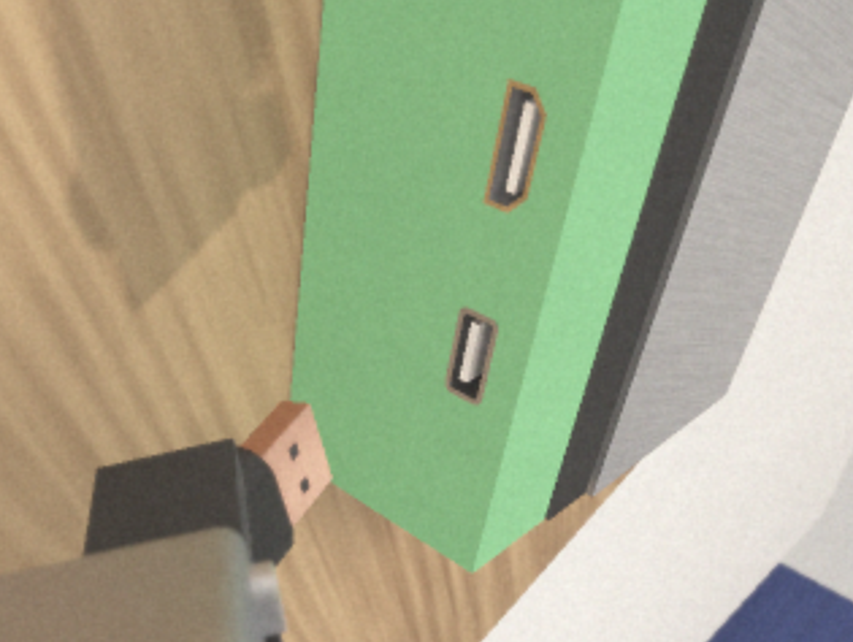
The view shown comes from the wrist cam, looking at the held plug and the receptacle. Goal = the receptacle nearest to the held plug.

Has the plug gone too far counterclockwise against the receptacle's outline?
Yes
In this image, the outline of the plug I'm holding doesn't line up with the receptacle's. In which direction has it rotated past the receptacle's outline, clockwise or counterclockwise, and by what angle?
Counterclockwise, 17°.
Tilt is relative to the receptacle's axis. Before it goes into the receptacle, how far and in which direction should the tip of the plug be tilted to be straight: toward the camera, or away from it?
3° toward the camera
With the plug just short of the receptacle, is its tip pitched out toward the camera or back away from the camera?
Back away from the camera
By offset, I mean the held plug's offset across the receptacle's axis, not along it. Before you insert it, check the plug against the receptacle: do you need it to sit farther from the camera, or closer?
Farther
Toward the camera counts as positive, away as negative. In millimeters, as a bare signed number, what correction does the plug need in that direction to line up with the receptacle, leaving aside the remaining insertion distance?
-1.0
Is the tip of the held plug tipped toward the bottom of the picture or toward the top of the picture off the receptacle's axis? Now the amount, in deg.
15° up
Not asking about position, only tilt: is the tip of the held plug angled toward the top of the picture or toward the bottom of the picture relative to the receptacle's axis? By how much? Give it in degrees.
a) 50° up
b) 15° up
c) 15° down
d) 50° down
b
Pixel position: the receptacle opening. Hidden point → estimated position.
[470, 357]
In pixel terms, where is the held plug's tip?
[307, 439]
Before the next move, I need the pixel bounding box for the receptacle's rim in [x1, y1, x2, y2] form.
[449, 312, 493, 400]
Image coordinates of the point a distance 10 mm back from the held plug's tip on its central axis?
[266, 487]
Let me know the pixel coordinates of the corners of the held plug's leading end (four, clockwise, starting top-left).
[281, 399], [310, 402], [333, 478], [305, 474]
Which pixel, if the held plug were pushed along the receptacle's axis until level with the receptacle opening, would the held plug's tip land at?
[469, 345]
